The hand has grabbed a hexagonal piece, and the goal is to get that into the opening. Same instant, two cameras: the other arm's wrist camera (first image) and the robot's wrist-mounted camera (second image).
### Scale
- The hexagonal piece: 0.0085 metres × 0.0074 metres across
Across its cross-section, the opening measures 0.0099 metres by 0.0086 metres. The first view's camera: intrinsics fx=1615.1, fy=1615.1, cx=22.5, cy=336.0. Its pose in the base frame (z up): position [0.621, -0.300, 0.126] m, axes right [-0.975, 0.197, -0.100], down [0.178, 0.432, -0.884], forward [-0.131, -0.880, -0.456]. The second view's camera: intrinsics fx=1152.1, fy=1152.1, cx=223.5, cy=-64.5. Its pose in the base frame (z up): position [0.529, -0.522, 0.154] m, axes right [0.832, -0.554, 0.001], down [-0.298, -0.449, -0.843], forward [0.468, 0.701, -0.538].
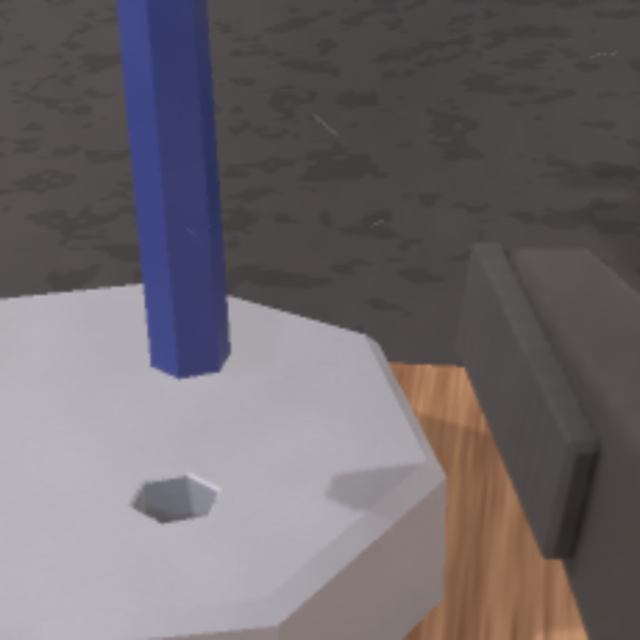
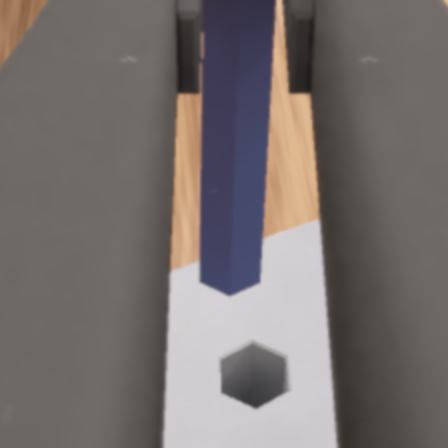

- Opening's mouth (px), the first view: (175, 497)
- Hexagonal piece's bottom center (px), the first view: (190, 359)
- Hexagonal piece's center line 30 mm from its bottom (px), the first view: (168, 83)
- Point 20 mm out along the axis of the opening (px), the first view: (164, 337)
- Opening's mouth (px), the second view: (253, 373)
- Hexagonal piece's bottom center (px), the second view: (229, 268)
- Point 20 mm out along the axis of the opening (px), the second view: (256, 266)
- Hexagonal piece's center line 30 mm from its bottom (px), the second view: (236, 76)
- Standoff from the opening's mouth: 18.3 mm
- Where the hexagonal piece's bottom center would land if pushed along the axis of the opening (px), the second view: (229, 365)
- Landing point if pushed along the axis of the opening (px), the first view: (199, 507)
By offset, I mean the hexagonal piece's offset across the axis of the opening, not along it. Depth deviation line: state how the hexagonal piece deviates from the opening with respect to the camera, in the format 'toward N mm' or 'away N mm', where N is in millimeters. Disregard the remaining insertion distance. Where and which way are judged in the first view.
toward 2.2 mm
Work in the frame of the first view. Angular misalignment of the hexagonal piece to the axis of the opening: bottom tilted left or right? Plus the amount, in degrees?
Right, 1.1°
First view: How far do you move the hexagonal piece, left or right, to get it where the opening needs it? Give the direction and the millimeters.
2.6 mm left
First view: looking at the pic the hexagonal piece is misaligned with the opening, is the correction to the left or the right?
to the left
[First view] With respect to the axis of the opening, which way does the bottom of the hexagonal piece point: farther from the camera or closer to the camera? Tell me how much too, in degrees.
Closer, 0.4°
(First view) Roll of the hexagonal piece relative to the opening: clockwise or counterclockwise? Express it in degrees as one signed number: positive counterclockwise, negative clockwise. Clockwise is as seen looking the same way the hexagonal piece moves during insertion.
-2.0
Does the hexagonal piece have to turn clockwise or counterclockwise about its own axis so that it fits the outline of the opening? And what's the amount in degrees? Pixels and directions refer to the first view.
Counterclockwise, 2.0°
